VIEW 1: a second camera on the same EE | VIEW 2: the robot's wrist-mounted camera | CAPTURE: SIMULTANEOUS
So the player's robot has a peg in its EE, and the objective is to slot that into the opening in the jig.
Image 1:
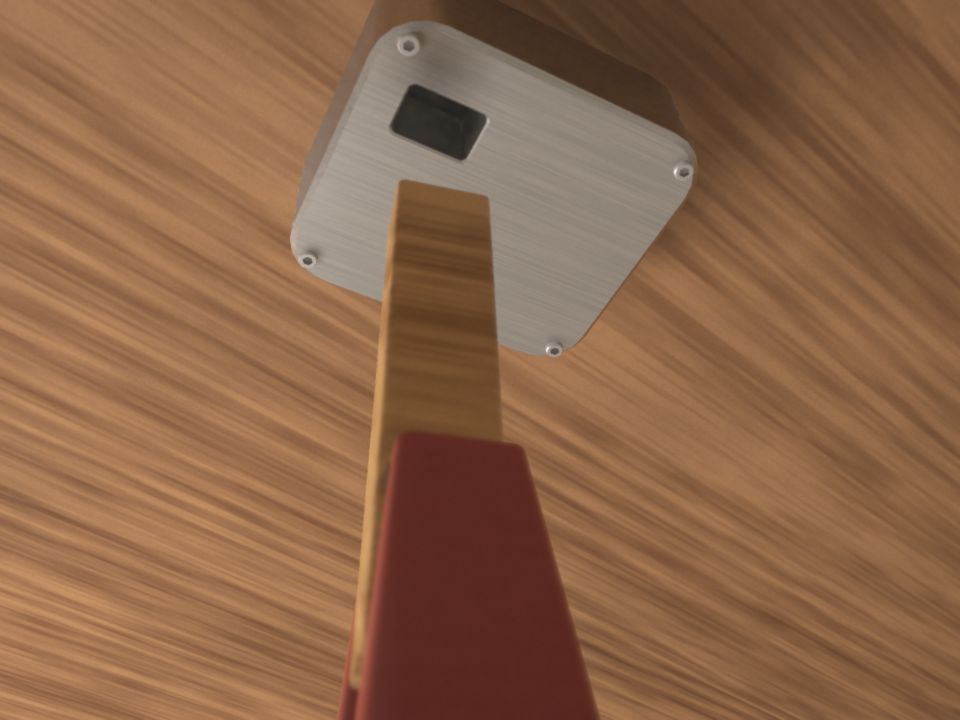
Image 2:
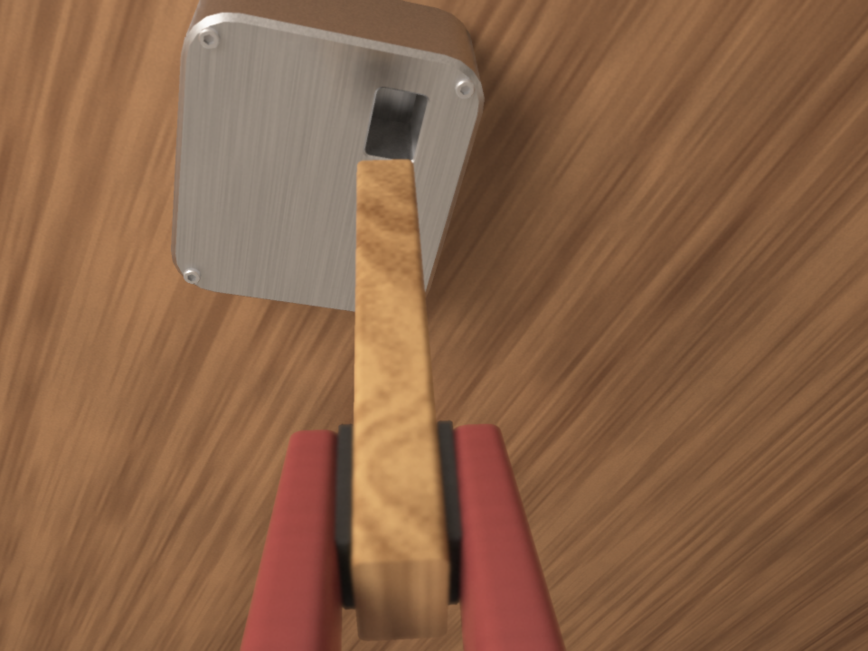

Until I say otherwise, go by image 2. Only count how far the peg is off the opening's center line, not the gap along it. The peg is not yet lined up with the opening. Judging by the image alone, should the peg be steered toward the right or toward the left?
Toward the right
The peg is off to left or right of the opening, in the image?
Left
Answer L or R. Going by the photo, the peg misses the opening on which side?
L
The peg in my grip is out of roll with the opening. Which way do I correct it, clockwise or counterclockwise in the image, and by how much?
Clockwise, by 13°.
